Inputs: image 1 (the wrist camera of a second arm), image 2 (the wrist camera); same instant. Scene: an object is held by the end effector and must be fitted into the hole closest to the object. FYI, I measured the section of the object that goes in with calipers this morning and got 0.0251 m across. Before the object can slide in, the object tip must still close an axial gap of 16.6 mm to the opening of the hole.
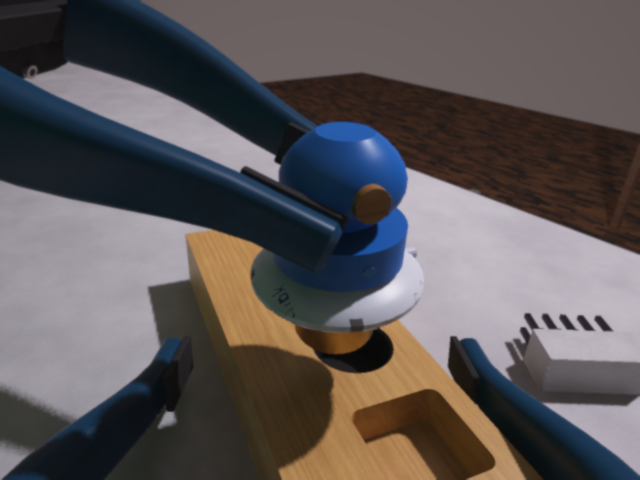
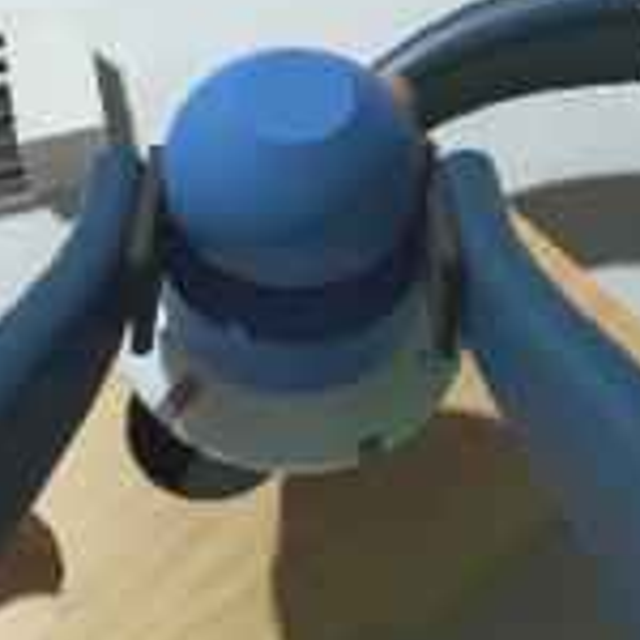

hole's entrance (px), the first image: (352, 344)
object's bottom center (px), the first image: (333, 327)
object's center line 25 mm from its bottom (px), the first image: (337, 262)
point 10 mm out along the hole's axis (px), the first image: (354, 321)
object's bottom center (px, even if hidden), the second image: (291, 383)
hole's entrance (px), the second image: (213, 415)
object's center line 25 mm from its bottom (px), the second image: (291, 286)
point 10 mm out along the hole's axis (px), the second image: (208, 381)
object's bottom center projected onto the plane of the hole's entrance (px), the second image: (296, 441)
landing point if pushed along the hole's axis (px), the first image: (330, 366)
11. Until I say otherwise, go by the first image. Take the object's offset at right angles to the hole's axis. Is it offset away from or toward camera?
Toward
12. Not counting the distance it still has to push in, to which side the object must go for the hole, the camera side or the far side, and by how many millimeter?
To the far side, 13 mm.
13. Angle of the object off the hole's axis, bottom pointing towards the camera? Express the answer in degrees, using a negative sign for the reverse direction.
-3
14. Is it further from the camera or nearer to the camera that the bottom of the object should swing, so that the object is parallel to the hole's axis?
nearer
